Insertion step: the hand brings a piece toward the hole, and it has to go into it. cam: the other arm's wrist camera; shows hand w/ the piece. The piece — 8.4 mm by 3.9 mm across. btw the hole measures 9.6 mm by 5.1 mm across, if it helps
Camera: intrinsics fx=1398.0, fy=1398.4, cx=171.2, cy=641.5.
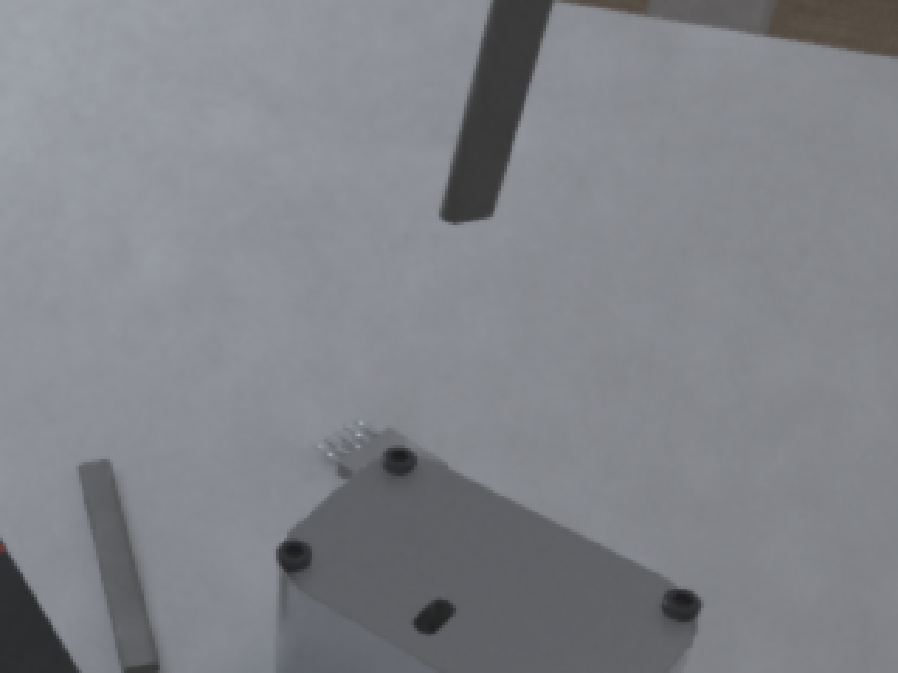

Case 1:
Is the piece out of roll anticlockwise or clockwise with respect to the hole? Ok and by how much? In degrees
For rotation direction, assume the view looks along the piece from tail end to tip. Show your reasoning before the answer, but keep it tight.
Across its tip, its midline runs from (441, 218) to (492, 207)
Matched to the hole, that would run from (450, 225) to (482, 200)
So it's rolled about 27° clockwise
Final answer: clockwise, 27 degrees

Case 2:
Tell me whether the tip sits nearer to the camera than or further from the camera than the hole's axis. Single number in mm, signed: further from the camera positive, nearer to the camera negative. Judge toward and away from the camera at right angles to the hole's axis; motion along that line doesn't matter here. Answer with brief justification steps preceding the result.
Tip at (466, 213), hole at (434, 616)
Gap along the axis ≈ 76.9 mm
Pushed straight in, it lands at (414, 583)
Its miss has a component of 30.0 px further from the camera
Scale that way ≈ 4.02 px/mm
Offset = 30.0 / 4.02 = 7.5 mm
Final answer: 7.5

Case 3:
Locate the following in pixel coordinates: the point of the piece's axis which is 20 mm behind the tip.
(500, 83)

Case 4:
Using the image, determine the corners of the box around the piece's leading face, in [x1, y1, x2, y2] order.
[439, 202, 494, 224]

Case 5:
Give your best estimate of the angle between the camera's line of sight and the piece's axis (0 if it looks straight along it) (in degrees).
56 degrees

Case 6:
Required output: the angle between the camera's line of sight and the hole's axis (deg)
42 degrees

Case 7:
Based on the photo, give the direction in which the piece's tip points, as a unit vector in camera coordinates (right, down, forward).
[-0.05, 0.60, 0.80]

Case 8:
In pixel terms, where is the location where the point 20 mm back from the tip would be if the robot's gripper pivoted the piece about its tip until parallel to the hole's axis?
(485, 78)

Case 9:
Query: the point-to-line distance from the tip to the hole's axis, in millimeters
8.6 mm
